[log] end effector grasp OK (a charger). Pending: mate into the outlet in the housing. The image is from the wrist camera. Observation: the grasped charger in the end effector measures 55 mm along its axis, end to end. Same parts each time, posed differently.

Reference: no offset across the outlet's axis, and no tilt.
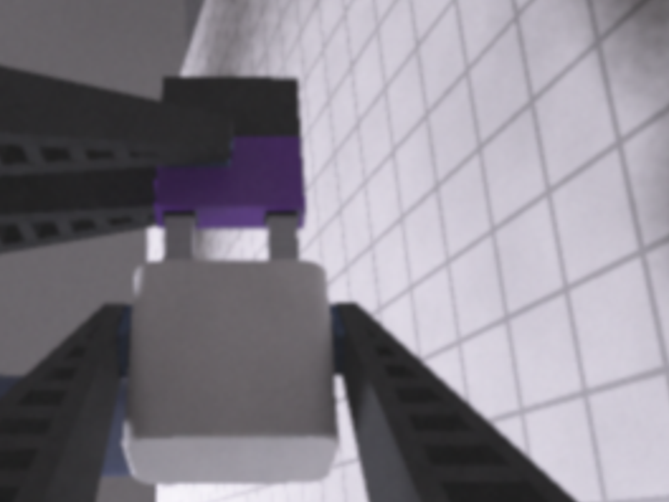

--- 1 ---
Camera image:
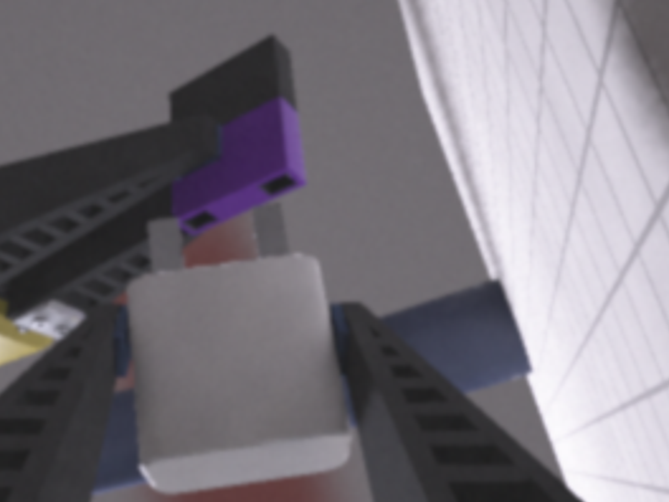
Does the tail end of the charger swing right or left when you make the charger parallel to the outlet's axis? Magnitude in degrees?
Left, 3.6°
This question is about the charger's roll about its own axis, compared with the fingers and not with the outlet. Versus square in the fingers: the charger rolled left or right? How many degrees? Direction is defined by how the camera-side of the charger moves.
Left, 3.9°
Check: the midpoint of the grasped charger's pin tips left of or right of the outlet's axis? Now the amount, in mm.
Left, 5.3 mm
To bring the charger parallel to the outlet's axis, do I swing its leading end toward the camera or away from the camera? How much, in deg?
Away, 0.4°
